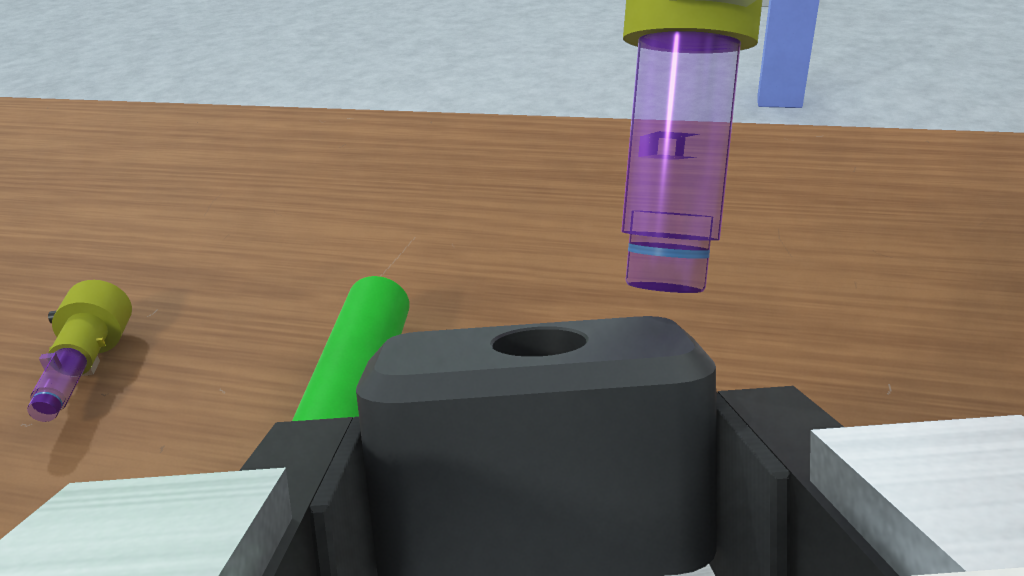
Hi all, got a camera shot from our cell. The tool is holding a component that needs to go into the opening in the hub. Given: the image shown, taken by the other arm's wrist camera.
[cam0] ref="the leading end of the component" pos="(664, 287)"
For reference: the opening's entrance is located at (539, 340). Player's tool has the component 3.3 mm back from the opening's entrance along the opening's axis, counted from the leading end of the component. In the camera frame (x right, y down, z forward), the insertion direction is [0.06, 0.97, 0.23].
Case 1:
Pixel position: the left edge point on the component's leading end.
(627, 284)
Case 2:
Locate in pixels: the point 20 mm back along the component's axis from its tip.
(679, 139)
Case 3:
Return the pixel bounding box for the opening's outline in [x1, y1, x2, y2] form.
[492, 327, 586, 355]
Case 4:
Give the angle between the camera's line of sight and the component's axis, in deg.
83.3
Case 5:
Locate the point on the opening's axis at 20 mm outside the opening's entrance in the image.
(529, 180)
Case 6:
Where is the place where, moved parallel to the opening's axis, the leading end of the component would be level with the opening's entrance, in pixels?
(665, 310)
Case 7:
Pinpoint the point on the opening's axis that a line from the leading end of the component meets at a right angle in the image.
(537, 315)
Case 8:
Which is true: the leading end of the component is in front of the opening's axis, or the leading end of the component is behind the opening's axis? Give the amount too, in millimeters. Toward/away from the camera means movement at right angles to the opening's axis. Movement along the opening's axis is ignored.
12.3 mm behind
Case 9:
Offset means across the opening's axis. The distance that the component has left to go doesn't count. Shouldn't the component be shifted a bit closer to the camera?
Yes
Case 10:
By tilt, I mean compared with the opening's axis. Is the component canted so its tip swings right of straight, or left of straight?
Left
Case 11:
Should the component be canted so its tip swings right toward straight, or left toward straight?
Right
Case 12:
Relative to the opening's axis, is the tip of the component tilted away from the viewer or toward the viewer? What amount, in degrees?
6.6° toward
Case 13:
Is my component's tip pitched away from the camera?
No.
